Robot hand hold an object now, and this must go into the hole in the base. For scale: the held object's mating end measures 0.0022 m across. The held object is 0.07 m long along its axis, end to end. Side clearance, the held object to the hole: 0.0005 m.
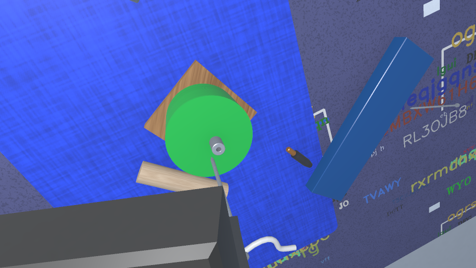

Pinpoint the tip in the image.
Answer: (211, 156)

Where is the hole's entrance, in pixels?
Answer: (218, 149)

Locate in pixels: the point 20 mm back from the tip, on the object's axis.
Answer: (217, 176)

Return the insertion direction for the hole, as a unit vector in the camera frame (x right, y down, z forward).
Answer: [-0.25, -0.37, 0.89]

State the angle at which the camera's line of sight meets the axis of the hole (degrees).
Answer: 28°

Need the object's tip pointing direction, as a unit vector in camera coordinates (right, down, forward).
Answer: [-0.26, -0.44, 0.86]

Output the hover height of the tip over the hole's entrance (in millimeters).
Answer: 8.4 mm

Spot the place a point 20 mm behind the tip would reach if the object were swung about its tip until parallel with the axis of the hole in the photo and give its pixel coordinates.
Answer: (217, 173)

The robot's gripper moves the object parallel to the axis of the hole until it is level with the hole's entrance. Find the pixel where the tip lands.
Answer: (209, 151)

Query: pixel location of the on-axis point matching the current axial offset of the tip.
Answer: (221, 155)
